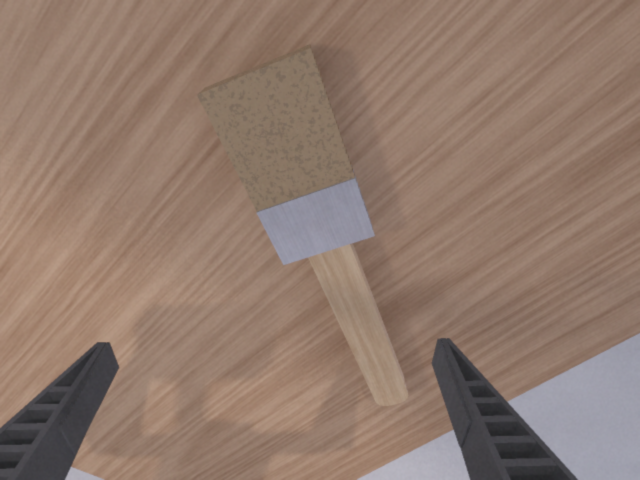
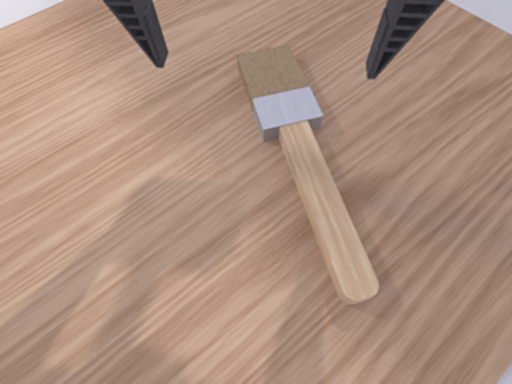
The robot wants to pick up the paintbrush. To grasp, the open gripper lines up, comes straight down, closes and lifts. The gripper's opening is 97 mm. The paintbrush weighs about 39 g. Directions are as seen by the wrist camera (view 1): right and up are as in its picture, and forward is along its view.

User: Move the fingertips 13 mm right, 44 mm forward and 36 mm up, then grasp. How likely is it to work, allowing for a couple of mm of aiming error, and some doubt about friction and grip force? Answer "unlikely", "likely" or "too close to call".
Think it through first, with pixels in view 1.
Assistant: Open fingertips: [201, 235] and [433, 235]
Their height above the table: 4 mm
Way in: clear.
The fingers overlap it by 9 mm from their tips.
Width at the pads: 41 mm
Once gripped, the pads press on it about 10° from head-on.
Weight: about 39 g
Center of mass: [330, 248], 6 mm horizontally from the middle of where it's gripped
The pads can hold that.
Answer: likely
